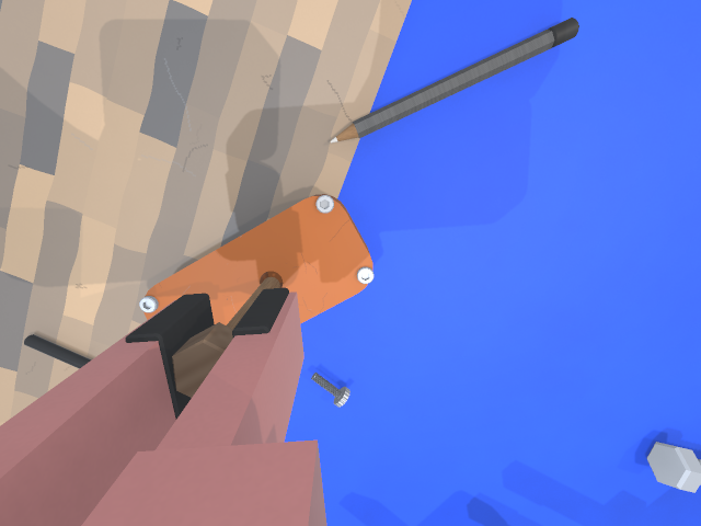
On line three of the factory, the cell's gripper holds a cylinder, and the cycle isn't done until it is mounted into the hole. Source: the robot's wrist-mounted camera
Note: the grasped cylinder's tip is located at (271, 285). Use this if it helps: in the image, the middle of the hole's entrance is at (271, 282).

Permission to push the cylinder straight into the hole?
Yes. It's lined up and straight, so guide it straight in.
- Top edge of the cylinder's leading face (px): (271, 277)
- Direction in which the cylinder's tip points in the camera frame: [-0.01, -0.23, 0.97]
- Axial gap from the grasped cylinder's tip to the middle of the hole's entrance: 1.4 mm
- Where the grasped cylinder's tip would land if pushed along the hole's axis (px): (272, 284)
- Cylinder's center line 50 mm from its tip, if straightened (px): (229, 342)
